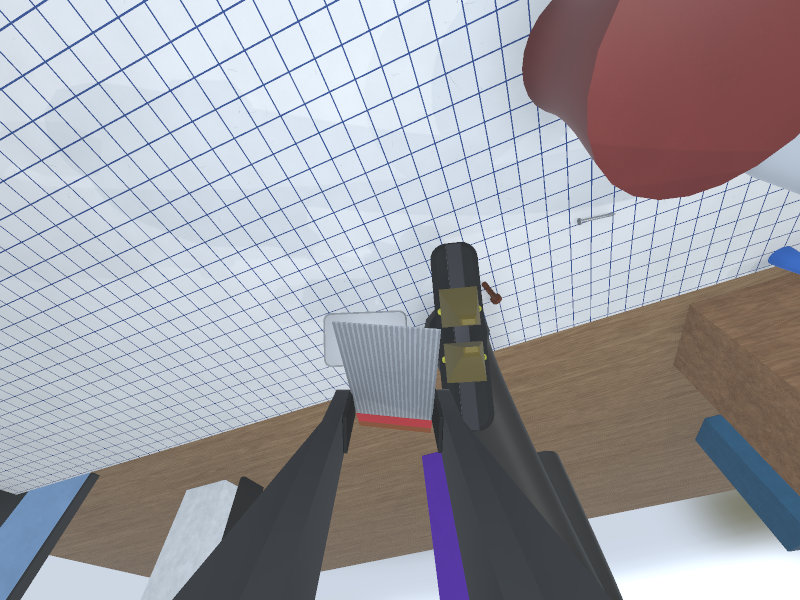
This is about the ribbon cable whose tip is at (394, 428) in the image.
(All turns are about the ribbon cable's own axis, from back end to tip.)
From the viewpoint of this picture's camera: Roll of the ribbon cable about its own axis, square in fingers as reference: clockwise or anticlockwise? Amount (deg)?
Clockwise, 7.4°
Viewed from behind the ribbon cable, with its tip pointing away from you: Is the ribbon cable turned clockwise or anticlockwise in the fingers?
Clockwise
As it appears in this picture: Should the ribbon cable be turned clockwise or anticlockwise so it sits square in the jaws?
Anticlockwise
